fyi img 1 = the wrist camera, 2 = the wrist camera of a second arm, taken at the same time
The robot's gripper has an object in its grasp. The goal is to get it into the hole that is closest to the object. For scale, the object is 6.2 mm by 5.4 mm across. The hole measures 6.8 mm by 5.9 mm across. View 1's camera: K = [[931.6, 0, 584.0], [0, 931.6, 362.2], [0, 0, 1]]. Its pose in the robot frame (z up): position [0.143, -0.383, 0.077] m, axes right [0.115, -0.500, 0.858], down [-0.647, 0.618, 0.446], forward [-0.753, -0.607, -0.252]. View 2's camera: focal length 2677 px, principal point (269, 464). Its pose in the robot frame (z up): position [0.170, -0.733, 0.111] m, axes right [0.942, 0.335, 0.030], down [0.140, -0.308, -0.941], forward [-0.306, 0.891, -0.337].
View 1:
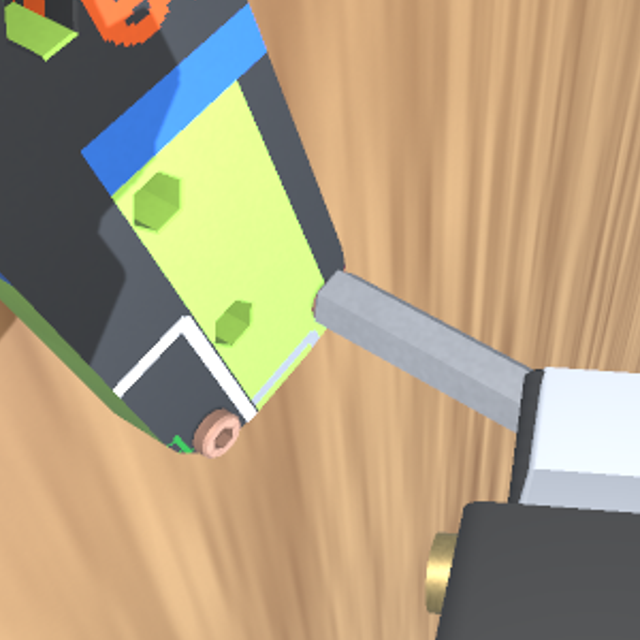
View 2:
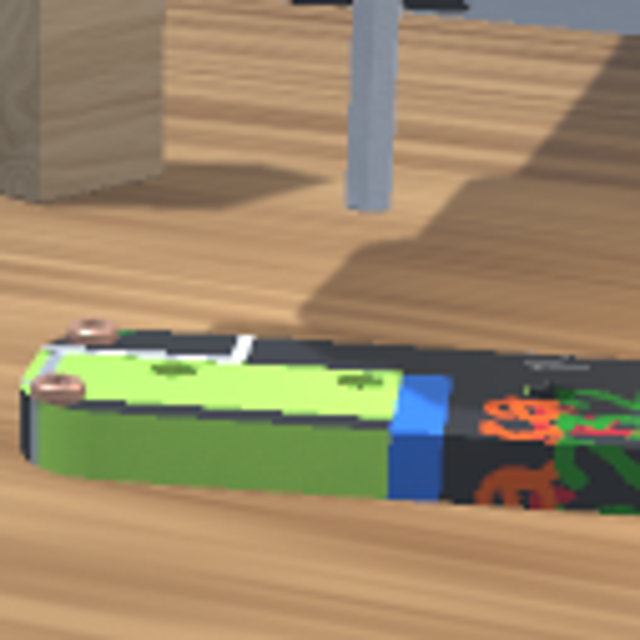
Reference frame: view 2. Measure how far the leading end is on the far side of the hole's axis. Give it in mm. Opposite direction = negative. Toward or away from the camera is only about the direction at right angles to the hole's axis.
0

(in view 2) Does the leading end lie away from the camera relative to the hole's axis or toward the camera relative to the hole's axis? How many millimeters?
0 mm

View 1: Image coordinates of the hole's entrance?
(159, 203)

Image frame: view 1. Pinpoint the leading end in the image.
(331, 295)

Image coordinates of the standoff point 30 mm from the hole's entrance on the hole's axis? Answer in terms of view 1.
(396, 331)

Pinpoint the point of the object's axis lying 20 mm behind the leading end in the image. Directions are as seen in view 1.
(505, 390)

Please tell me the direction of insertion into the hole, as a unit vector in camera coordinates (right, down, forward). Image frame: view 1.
[-0.86, -0.45, 0.25]

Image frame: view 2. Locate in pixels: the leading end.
(368, 207)

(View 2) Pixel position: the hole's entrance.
(360, 380)

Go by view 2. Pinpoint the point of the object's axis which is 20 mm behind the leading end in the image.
(374, 45)

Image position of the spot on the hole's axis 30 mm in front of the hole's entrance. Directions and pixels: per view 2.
(370, 145)

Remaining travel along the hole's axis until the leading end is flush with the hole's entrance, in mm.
22 mm

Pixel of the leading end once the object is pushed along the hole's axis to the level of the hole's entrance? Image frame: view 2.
(360, 380)

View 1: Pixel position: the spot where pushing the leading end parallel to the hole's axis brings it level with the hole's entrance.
(160, 202)

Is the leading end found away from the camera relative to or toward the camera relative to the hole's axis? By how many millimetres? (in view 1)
0 mm
